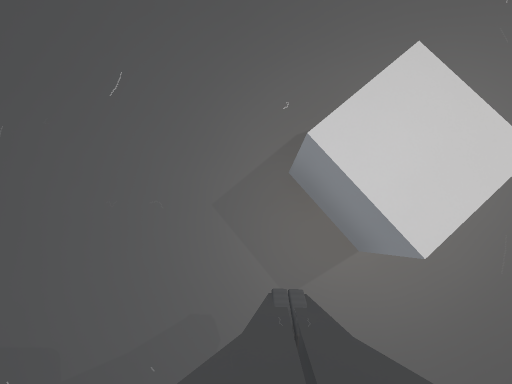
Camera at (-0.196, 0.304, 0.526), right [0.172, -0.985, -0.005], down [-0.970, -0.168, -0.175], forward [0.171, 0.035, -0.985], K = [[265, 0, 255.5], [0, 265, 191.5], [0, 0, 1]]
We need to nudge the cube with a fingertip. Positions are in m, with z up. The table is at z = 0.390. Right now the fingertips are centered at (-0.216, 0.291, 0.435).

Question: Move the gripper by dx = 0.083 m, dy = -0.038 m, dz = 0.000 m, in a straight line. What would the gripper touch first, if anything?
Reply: The cube

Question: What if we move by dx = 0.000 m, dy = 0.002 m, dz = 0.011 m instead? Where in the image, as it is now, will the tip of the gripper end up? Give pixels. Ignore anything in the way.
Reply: (284, 317)

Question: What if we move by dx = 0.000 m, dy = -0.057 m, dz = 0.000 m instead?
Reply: (463, 341)

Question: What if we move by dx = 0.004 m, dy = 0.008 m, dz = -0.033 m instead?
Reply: (262, 278)
